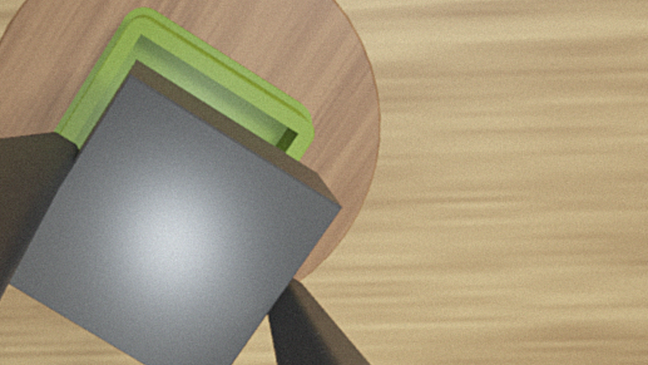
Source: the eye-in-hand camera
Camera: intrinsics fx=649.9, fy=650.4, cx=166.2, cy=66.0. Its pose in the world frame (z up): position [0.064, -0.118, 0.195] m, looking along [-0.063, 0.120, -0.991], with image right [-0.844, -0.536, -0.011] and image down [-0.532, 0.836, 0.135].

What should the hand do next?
It's lined up and straight, so guide it straight in.
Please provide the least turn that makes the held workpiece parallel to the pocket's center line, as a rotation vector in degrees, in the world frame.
[0, 0, 0]
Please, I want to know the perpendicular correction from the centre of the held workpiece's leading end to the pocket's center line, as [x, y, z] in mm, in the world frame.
[0.1, 0.1, 0.0]
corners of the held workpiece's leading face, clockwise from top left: [136, 58], [316, 172], [201, 339], [25, 233]
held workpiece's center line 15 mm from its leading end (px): [169, 228]
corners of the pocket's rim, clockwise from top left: [141, 33], [298, 133], [197, 281], [43, 188]
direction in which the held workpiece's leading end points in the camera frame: [0.01, -0.13, 0.99]
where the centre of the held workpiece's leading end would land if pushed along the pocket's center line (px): [170, 161]
